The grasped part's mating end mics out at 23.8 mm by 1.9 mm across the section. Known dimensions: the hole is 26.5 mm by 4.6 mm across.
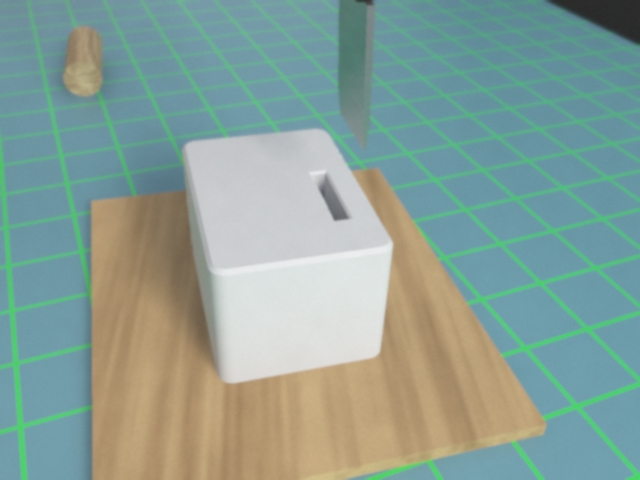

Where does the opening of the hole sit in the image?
[329, 194]
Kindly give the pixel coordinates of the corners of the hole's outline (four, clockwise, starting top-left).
[311, 173], [325, 171], [349, 217], [334, 219]
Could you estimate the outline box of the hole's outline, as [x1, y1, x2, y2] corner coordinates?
[311, 171, 349, 219]
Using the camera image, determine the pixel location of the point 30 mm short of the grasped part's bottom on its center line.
[355, 25]
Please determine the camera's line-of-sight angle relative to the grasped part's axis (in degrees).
62°
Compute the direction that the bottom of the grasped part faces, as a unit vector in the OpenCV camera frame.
[0.01, 0.79, 0.61]
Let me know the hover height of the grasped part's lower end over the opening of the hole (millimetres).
23 mm
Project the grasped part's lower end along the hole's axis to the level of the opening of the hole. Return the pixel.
[348, 197]
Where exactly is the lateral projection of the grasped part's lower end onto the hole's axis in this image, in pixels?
[332, 127]
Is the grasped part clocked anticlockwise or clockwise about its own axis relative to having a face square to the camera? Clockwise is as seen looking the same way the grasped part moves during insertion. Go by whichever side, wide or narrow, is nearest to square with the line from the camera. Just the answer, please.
Anticlockwise
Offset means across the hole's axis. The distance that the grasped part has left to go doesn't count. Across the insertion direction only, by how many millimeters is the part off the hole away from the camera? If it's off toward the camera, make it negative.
-1 mm
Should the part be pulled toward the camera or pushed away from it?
pushed
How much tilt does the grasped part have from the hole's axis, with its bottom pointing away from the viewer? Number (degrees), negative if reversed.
1
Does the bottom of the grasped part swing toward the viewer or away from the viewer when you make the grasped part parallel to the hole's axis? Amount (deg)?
Toward, 1°
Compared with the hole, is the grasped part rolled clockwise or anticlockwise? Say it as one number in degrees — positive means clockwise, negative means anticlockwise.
0
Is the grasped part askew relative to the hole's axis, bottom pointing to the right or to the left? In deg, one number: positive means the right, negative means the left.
2
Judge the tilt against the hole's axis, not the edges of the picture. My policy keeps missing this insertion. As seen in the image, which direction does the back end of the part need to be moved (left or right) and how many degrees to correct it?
Right, 2 degrees
